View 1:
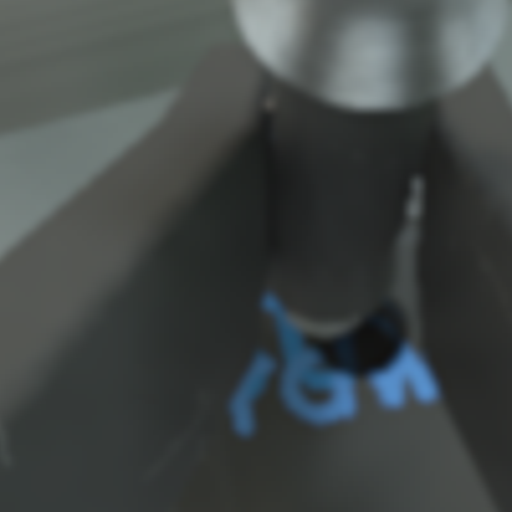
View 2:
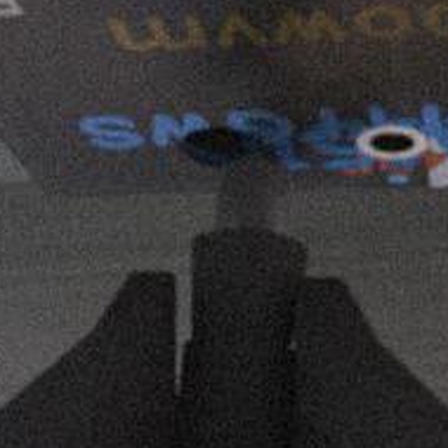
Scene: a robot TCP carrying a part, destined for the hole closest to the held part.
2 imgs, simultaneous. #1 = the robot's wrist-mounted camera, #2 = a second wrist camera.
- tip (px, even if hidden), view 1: (321, 301)
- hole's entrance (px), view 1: (360, 332)
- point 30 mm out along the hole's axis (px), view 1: (381, 171)
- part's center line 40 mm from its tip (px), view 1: (360, 54)
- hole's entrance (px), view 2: (223, 148)
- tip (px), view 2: (257, 170)
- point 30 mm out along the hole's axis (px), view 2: (205, 442)
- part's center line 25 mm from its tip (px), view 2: (235, 409)
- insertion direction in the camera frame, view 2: [0.04, -0.96, 0.27]
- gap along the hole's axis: 1.0 mm
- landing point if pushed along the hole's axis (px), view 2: (258, 161)
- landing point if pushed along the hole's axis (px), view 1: (321, 305)
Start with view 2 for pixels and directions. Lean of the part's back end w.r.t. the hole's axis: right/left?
left
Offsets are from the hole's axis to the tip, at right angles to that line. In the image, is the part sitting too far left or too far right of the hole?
Right
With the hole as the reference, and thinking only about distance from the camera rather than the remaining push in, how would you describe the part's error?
Further from the camera than the target
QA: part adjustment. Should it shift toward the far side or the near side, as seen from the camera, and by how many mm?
Near side, 2.3 mm
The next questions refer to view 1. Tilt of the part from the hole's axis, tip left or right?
left
